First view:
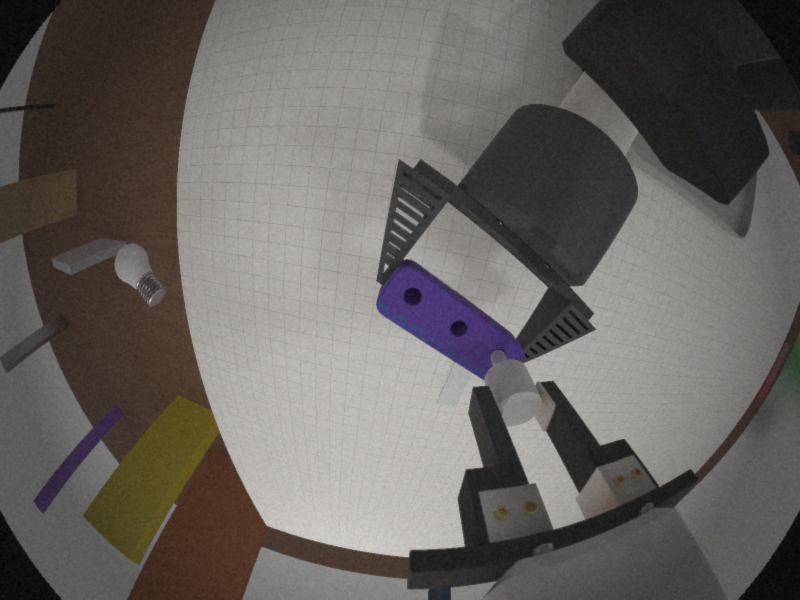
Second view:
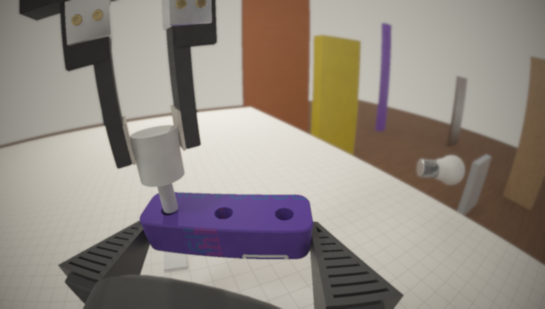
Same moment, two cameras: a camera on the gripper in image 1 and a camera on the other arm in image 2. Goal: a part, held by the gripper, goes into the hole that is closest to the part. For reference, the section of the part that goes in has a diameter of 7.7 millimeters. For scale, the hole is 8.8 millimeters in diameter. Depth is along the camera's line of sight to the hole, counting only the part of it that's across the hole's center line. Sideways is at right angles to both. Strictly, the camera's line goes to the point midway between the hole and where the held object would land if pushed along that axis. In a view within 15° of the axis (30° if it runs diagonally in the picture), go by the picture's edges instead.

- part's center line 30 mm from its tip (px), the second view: (157, 151)
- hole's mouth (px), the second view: (169, 209)
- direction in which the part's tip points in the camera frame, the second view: [0.05, 0.94, 0.34]
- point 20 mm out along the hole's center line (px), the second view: (159, 175)
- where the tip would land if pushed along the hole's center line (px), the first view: (496, 354)

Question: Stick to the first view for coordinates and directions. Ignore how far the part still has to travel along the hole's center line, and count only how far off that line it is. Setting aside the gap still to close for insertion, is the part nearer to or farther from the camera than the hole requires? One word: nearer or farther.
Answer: nearer

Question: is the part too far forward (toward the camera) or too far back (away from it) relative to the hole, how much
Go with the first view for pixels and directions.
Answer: too far forward, 1 mm
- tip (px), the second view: (171, 209)
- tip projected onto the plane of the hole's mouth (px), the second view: (171, 210)
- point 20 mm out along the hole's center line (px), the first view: (510, 377)
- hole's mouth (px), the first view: (498, 356)

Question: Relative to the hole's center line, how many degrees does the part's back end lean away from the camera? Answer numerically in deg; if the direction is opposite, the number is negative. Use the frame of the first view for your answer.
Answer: 4
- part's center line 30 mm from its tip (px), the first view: (512, 394)
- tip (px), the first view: (497, 355)

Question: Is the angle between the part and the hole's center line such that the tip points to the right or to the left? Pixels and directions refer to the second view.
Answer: left

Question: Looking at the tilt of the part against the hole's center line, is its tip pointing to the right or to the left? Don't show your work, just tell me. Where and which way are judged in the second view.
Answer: left

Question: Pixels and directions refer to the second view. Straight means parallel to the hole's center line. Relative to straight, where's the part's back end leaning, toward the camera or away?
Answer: It's leaning away from the camera.
